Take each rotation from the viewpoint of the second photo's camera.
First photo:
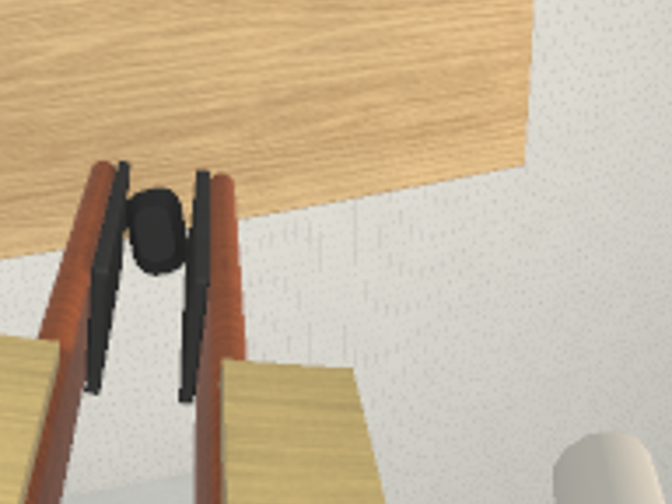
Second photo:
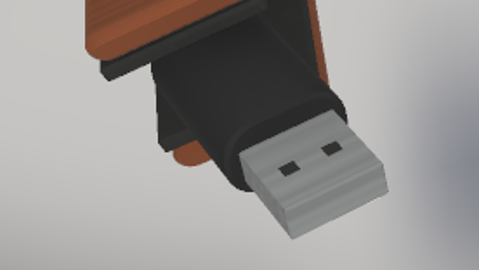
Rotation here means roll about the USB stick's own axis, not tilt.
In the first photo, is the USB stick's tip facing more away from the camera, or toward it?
away

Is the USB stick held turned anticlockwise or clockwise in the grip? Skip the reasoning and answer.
clockwise
